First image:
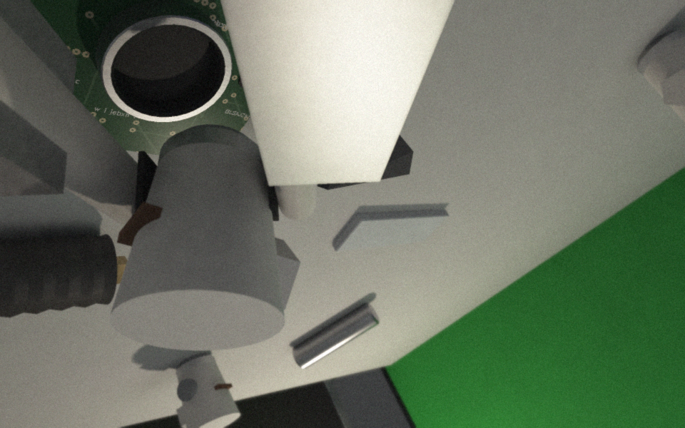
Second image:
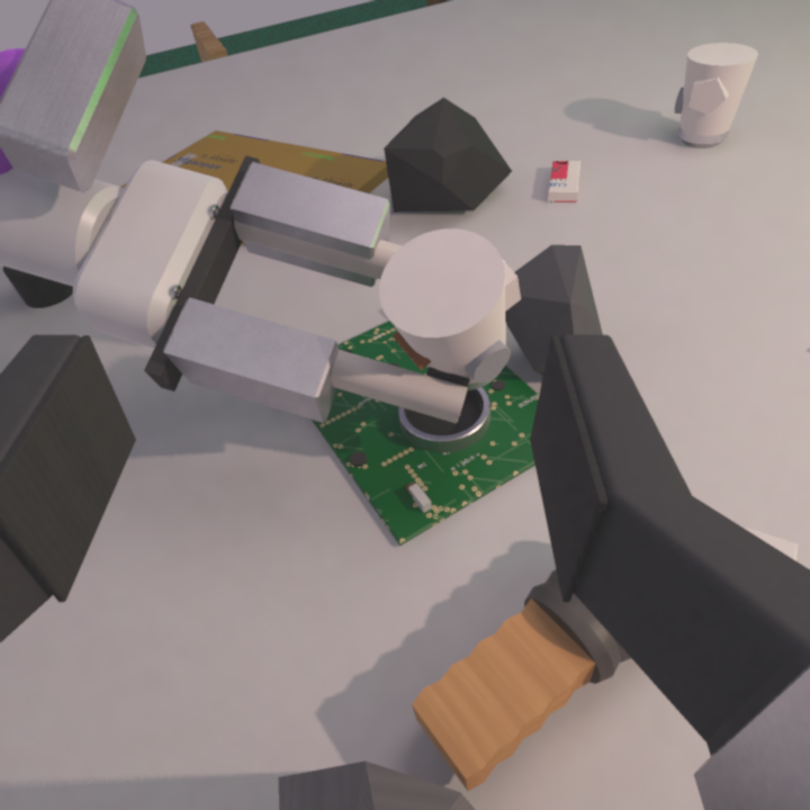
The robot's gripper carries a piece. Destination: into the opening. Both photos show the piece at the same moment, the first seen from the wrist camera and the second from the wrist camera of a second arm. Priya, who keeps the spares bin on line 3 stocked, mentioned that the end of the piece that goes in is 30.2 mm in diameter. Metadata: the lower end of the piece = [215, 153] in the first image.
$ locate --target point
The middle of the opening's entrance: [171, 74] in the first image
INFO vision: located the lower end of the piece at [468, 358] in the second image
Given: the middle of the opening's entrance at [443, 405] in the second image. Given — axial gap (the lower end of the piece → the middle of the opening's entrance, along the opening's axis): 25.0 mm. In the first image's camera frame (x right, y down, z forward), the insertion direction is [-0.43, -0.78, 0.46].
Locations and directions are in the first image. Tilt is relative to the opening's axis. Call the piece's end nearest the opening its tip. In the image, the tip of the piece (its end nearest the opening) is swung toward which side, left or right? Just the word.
right
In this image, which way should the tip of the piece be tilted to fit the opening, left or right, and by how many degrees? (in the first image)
Left, 21 degrees
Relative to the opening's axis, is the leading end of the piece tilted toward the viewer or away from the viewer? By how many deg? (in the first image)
3° away
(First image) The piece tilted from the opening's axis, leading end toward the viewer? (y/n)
no
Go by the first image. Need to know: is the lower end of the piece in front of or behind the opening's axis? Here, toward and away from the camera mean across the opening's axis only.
behind
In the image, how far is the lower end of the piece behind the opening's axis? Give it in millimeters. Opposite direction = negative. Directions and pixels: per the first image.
10.5
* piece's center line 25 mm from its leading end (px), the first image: [209, 225]
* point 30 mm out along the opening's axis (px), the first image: [201, 146]
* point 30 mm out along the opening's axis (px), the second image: [438, 350]
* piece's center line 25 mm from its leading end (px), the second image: [456, 325]
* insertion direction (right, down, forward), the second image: [0.11, 0.68, 0.72]
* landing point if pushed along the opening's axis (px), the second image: [470, 403]
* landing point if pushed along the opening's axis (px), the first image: [191, 97]
